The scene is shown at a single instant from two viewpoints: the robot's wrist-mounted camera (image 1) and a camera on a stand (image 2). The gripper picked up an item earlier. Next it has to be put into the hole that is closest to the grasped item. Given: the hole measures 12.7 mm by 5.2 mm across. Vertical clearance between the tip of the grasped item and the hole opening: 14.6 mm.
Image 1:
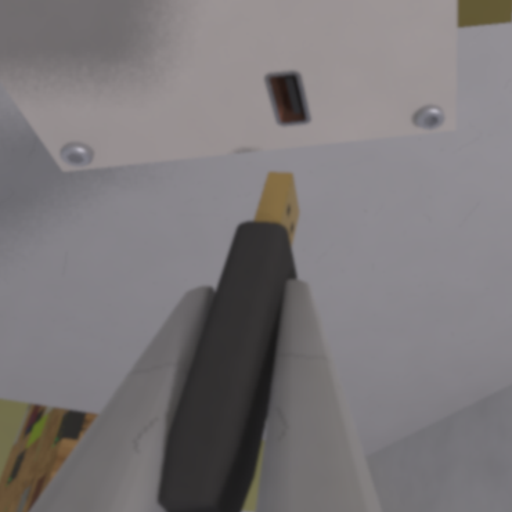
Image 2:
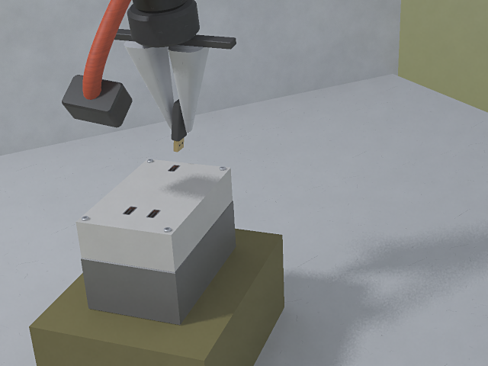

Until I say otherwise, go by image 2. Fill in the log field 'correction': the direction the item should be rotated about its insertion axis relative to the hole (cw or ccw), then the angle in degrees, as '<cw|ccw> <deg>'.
ccw 4

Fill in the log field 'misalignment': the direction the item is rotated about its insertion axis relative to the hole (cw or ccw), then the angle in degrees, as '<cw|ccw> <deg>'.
cw 4

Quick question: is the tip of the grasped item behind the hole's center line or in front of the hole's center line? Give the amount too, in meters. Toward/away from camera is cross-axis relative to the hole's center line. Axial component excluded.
Behind, 0.0080 m

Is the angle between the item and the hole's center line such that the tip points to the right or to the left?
Left

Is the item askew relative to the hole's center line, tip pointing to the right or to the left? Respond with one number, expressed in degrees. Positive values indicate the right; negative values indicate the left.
-7

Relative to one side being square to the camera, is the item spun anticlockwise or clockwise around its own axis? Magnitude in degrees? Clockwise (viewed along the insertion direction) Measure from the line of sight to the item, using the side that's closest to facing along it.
Unclear from this view: somewhere between 37 degrees clockwise and 2 degrees clockwise. I'd look again from closer, or from another side.

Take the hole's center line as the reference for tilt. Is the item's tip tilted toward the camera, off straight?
No.

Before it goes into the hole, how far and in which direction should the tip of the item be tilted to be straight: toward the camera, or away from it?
5° toward the camera
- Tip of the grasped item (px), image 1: [284, 192]
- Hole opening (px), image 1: [288, 99]
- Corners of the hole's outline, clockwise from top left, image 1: [268, 76], [296, 73], [307, 120], [281, 123]
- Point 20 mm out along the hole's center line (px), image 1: [280, 182]
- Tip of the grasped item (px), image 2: [178, 149]
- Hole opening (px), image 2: [173, 168]
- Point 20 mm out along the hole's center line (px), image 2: [172, 147]
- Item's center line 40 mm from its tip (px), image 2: [180, 108]
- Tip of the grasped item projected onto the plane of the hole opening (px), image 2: [179, 164]
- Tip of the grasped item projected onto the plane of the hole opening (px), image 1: [289, 134]
